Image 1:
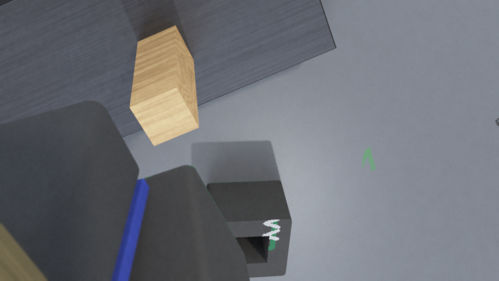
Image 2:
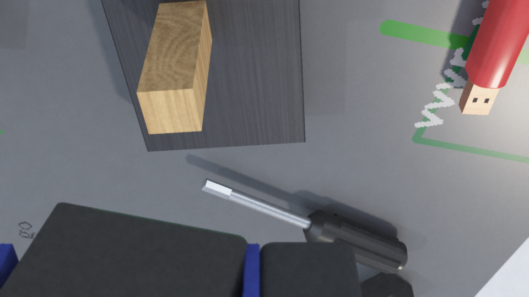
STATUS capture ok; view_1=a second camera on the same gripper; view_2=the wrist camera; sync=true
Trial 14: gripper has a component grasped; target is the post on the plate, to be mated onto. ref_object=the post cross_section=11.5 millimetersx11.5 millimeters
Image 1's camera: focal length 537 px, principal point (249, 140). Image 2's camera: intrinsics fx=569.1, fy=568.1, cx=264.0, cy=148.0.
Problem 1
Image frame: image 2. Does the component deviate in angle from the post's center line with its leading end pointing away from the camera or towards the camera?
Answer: Towards
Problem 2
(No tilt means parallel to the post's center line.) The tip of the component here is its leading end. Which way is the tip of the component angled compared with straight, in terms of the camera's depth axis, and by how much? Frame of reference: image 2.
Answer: Toward the camera, 3°
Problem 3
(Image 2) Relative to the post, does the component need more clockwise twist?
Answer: No.
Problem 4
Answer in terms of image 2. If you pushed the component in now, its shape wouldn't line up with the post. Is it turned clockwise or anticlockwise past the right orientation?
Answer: It's turned clockwise past it.
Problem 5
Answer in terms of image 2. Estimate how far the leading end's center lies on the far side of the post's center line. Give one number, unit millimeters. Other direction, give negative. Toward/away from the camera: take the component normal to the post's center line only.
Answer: -3.3
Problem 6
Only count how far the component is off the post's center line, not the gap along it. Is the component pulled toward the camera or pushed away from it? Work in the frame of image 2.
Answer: pulled
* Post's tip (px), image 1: (165, 117)
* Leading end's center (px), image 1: (138, 241)
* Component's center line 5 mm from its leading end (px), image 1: (140, 269)
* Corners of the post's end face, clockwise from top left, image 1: (129, 107), (176, 87), (199, 127), (154, 146)
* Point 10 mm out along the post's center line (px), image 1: (164, 142)
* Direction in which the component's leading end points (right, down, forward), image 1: [-0.18, -0.72, 0.67]
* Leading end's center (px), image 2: (161, 275)
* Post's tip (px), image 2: (170, 112)
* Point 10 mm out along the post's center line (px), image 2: (164, 145)
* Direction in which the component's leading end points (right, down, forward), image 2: [0.23, -0.67, 0.70]
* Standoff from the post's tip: 41.7 mm
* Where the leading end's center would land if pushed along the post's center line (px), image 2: (187, 103)
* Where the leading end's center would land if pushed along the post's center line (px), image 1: (148, 107)
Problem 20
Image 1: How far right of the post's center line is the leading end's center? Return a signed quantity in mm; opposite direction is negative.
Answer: -3.8
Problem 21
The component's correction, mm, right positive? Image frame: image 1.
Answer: 3.8 mm
